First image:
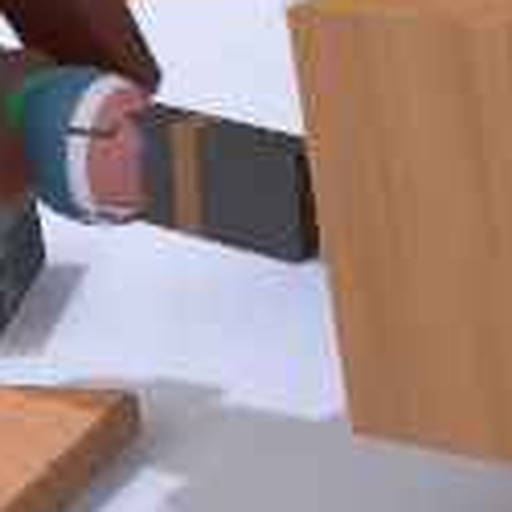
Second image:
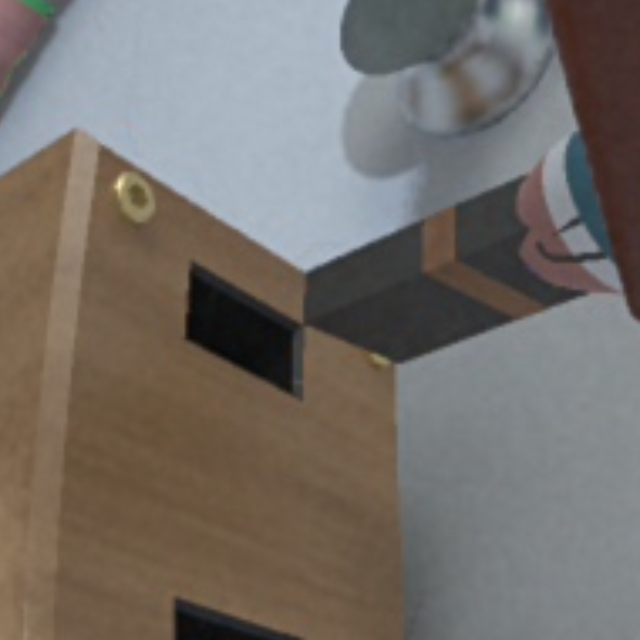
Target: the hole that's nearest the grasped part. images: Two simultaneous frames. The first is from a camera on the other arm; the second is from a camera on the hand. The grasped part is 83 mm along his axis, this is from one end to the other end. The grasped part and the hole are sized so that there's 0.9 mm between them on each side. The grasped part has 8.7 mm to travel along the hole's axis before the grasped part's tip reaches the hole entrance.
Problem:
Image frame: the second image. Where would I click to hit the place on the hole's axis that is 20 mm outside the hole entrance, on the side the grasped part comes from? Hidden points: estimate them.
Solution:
(422, 255)
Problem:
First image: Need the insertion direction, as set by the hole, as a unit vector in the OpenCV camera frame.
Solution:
[0.75, 0.02, -0.66]
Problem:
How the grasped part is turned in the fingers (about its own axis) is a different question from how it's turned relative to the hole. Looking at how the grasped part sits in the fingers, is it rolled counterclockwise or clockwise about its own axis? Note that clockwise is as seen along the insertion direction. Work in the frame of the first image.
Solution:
counterclockwise
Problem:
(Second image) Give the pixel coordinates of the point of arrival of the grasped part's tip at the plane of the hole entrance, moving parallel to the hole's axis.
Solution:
(278, 350)
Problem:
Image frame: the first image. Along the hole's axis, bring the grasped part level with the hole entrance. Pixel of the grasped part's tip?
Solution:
(380, 212)
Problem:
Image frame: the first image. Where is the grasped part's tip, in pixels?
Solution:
(312, 204)
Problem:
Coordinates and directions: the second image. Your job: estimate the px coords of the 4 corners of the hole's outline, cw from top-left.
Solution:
(195, 269), (299, 329), (298, 392), (190, 335)
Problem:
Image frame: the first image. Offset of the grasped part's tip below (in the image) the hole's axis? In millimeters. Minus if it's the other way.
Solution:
3.8
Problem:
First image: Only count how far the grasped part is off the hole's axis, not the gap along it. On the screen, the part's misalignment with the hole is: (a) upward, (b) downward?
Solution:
(b) downward
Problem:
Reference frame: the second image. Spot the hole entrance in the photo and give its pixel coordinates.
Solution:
(247, 332)
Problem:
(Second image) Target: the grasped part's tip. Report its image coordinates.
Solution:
(350, 320)
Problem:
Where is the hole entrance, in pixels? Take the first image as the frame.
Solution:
(373, 173)
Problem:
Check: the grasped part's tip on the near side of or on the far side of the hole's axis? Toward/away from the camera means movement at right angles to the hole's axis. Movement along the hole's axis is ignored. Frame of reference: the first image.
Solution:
far side
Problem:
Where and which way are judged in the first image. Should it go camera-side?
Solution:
Yes.
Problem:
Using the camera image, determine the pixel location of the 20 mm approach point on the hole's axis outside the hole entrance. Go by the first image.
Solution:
(222, 156)
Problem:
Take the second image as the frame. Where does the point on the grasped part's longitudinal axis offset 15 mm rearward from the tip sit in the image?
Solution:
(479, 267)
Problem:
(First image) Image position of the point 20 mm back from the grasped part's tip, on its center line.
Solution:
(174, 168)
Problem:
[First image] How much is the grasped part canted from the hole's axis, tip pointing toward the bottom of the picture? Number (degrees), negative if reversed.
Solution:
5.6
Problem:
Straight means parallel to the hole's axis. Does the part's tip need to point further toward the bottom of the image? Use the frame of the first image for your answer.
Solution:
No
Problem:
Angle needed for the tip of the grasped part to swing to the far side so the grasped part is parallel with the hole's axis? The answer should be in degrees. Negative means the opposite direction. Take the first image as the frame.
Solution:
1.6
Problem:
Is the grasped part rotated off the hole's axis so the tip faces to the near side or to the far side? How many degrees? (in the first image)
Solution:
near side, 1.6 degrees
